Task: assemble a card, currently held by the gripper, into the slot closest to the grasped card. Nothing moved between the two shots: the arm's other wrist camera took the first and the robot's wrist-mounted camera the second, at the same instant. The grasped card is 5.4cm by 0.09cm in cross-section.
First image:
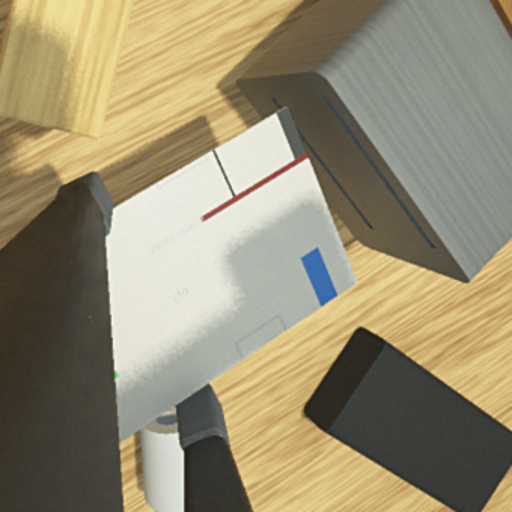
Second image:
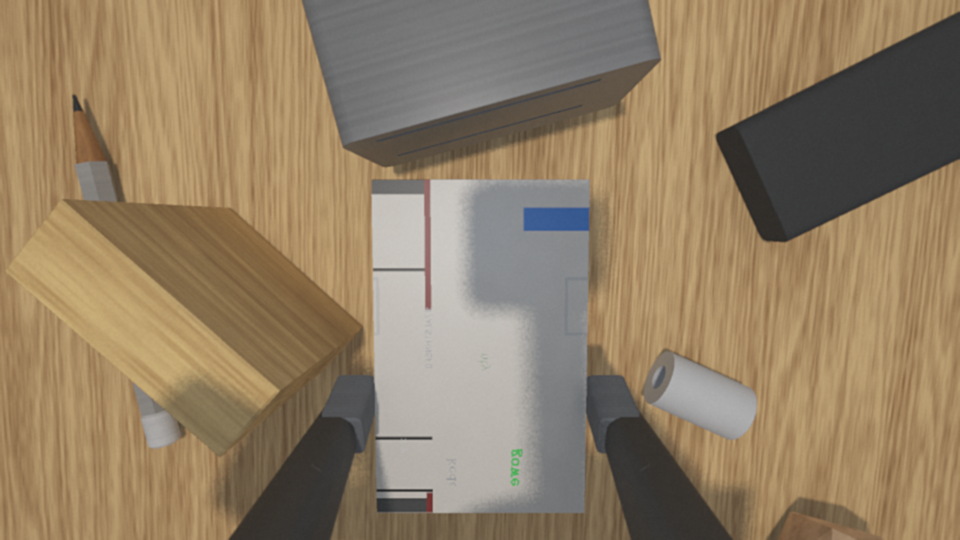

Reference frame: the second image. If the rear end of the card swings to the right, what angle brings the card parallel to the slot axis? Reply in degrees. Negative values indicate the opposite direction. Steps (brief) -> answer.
Tip at (480, 179)
50 mm back along its center line: (480, 377)
If it were straight, that would be at (529, 369)
The difference has a component of 48.6 px to the left
At about 3.89 px/mm, that's 48.6 / 3.89 = 12.5 mm
Its rear end leans asin(12.5 / 50) = 14° that way, so its tip points to the right
So: 14

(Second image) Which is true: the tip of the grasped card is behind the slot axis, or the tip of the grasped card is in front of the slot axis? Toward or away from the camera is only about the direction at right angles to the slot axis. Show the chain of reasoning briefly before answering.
The second image: tip at (480, 179), slot at (486, 111)
The first image: tip at (324, 199), slot at (381, 176)
Let g be the gap along the axis, d the offset away from the second image's camera, and s the offset to the right in the second image
s ≈ -5.6 mm
In the second image it looks 15.2 mm out along the axis: 0.98 g + 0.21 d = 15.2
In the first image it looks -6.3 mm across the axis (right is positive): -0.53 d + 0.85 s = -6.3
Solving: g = 14.9 mm, d = 2.9 mm
So: Behind

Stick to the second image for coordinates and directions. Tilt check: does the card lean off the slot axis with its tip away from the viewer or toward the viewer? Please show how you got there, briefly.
If it were straight, the card would be seen about 85° from end-on
It's seen about 84° from end-on
Its rear end leans 85 - 84 = 1° toward the viewer, so its tip points away from the viewer
So: Away

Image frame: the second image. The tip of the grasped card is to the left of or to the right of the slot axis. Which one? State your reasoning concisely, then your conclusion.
Tip at (480, 179), slot at (486, 111)
Gap along the axis ≈ 14.9 mm
Pushed straight in, it lands at (465, 119)
Its miss has a component of 23.1 px to the left
Scale that way ≈ 4.14 px/mm
Offset = 23.1 / 4.14 = 5.6 mm
So: Left

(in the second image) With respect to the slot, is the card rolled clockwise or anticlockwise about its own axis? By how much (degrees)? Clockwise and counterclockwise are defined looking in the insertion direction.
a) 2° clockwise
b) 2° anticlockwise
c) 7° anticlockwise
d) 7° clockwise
a

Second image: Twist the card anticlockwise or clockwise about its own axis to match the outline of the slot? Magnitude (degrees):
2° anticlockwise
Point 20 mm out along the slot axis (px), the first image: (329, 229)
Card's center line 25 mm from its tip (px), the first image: (246, 247)
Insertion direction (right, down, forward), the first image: [0.72, -0.69, 0.08]
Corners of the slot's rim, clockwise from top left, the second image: (375, 140), (600, 78), (599, 81), (378, 142)
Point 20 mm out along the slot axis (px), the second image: (507, 192)
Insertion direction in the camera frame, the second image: [-0.25, -0.96, -0.09]
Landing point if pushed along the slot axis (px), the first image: (362, 159)
